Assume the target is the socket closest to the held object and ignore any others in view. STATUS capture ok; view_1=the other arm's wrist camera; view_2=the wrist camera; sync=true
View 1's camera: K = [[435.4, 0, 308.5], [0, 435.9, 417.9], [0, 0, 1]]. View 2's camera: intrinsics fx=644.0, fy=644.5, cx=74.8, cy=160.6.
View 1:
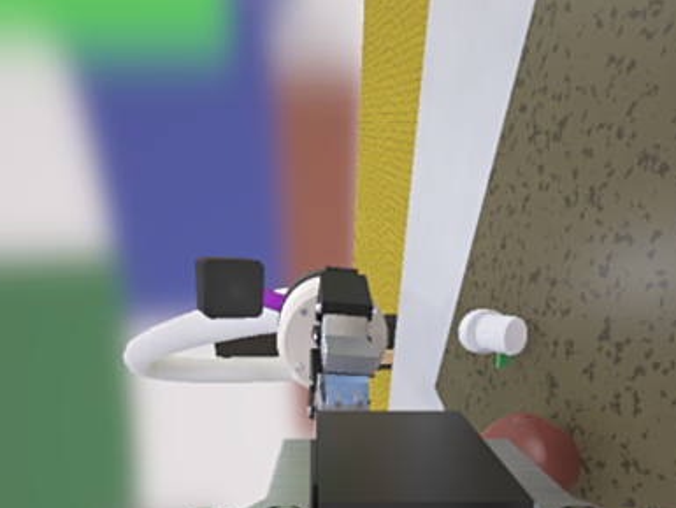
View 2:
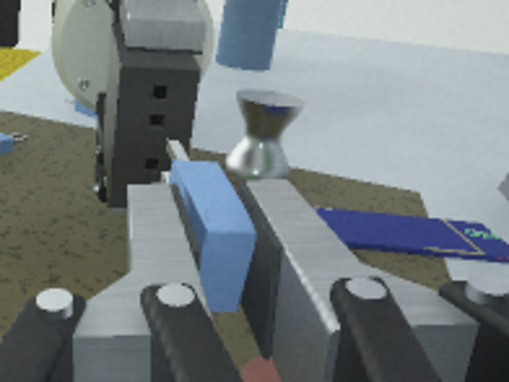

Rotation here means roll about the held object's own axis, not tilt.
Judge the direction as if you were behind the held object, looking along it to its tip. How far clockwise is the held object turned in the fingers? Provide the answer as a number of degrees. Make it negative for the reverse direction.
+8
